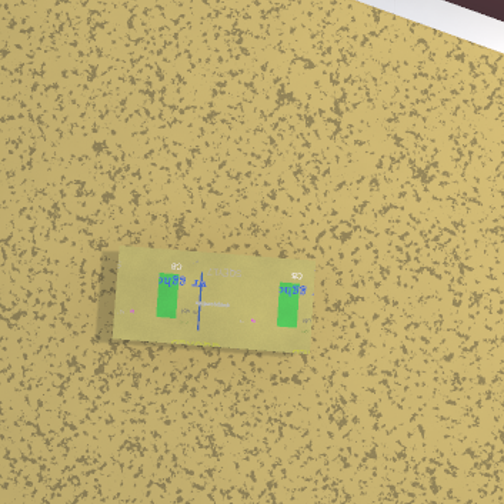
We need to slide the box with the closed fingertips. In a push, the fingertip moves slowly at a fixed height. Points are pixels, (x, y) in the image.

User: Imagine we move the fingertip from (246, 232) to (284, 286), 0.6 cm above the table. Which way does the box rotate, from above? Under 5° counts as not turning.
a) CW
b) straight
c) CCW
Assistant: a
